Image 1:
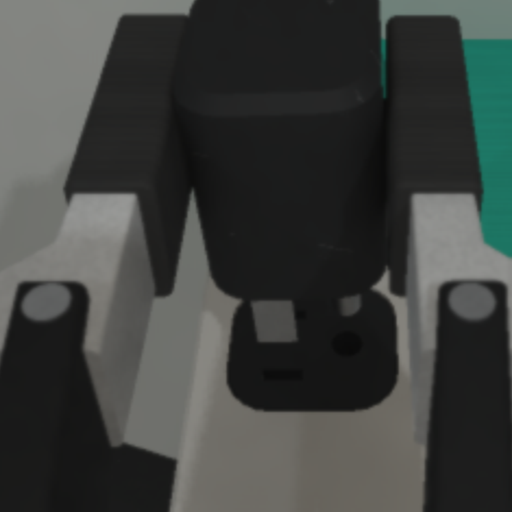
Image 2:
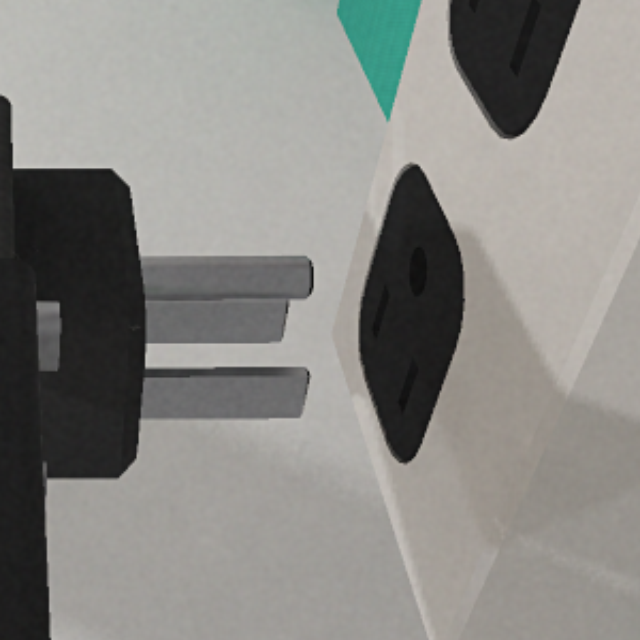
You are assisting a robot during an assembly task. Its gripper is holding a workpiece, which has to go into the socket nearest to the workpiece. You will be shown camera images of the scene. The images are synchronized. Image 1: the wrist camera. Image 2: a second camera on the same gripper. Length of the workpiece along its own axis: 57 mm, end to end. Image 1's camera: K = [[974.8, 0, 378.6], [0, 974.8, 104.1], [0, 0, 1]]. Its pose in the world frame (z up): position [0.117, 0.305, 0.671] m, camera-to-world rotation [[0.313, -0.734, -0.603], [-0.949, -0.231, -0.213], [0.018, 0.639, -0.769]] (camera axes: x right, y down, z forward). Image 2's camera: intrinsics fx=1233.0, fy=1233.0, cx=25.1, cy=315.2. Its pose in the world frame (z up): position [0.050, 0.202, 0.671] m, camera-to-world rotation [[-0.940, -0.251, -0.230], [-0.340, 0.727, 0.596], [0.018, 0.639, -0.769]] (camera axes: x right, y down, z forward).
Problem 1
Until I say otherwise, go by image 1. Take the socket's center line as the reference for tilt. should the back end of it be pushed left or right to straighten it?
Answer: right
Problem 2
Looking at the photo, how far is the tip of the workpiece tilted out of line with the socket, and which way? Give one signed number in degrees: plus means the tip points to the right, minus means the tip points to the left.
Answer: 2.6°
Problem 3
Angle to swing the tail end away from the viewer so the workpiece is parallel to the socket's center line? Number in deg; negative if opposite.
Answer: -0.5
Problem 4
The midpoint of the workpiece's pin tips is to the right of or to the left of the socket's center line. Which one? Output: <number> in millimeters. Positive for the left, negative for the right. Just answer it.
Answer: 0.2
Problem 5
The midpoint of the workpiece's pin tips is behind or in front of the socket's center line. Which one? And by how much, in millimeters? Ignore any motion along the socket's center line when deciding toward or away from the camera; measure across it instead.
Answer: In front, 1.5 mm
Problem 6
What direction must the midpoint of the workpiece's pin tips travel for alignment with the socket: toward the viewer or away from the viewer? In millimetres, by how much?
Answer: Away, 1.5 mm
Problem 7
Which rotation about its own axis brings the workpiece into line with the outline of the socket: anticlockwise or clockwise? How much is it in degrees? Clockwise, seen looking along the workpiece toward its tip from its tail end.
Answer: 0.0 degrees
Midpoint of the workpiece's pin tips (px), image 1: (311, 307)
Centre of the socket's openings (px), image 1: (313, 343)
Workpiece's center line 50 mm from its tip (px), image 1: (284, 69)
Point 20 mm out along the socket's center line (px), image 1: (310, 268)
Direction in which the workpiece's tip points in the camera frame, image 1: [0.03, 0.77, 0.63]
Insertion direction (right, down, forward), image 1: [-0.02, 0.77, 0.64]
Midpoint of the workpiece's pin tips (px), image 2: (301, 319)
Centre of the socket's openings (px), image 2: (404, 313)
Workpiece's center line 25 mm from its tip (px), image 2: (75, 320)
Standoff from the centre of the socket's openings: 11.9 mm
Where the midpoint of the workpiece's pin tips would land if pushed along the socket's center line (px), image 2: (407, 322)
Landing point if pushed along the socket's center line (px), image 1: (313, 350)
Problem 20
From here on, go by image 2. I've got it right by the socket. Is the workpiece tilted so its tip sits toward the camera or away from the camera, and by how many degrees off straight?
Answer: Tip toward the camera, 2.0°
